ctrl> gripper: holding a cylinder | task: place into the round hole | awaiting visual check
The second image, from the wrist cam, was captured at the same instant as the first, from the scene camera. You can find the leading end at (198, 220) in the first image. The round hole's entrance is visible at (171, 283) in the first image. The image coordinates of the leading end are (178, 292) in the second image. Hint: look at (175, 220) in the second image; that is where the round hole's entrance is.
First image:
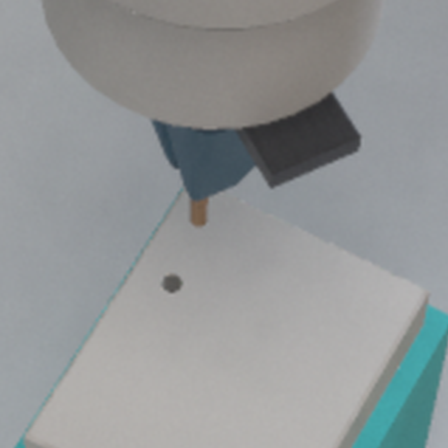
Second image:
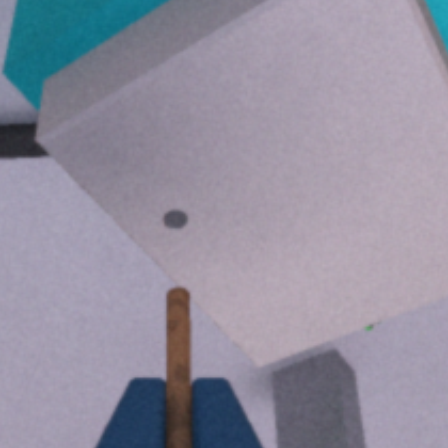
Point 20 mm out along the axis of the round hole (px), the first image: (170, 242)
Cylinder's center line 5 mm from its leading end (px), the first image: (199, 209)
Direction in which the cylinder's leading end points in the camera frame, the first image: [0.01, 0.38, 0.93]
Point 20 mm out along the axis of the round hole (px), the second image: (174, 295)
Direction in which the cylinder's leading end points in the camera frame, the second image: [0.00, -0.83, 0.56]
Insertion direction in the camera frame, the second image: [0.00, -0.83, 0.56]
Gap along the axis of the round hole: 0.026 m
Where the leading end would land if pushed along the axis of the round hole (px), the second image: (178, 192)
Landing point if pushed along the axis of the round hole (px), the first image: (198, 273)
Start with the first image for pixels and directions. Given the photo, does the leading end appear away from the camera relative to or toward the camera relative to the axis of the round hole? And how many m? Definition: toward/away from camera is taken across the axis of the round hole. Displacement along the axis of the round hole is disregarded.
Away, 0.003 m
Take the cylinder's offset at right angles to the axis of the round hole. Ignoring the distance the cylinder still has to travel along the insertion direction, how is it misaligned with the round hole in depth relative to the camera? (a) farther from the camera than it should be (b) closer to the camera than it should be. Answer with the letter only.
a
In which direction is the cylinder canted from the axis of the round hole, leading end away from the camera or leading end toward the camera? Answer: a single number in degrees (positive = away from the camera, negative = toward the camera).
0.4
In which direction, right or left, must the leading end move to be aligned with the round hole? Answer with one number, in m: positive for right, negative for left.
-0.007
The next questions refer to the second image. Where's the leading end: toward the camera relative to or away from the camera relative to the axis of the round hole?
Toward
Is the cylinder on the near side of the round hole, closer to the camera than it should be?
Yes
